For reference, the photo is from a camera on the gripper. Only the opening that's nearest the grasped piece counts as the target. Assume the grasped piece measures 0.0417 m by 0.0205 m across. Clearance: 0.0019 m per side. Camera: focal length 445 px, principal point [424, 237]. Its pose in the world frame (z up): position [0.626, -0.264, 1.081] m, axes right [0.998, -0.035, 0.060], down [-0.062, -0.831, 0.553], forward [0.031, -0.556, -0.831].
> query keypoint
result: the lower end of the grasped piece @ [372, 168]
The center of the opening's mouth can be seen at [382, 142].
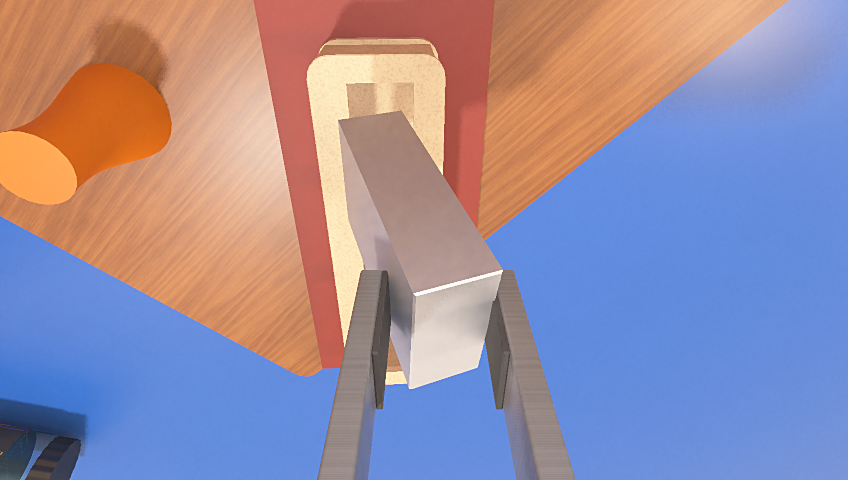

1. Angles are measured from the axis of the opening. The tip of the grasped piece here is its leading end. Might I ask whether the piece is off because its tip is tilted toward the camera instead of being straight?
Yes
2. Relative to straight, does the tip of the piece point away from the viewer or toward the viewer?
toward
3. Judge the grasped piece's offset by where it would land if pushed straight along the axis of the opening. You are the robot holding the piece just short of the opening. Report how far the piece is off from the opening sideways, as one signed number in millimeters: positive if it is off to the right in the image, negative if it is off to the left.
-3.2 mm
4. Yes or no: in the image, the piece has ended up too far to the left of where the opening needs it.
Yes
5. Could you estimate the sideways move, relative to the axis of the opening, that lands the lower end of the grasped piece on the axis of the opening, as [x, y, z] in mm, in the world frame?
[3.2, -0.1, 0.0]
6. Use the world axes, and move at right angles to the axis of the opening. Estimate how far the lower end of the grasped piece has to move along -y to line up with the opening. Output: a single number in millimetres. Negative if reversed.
0.1
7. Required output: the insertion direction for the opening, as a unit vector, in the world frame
[0.00, 0.00, -1.00]
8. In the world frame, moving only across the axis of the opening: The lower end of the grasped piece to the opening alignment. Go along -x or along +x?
+x
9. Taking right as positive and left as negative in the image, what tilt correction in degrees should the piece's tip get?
18°
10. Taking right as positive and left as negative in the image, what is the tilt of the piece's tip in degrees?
-18°
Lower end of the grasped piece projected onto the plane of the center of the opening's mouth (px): [374, 142]
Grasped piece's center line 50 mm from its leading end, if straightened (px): [365, 253]
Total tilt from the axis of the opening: 21 deg
